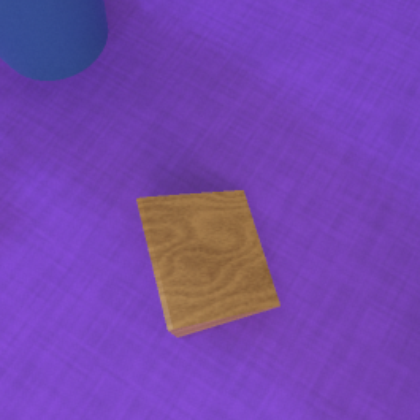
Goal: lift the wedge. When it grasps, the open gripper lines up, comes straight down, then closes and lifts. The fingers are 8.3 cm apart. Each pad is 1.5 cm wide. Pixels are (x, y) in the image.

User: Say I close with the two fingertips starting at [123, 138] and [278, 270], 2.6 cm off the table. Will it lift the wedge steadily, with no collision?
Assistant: No
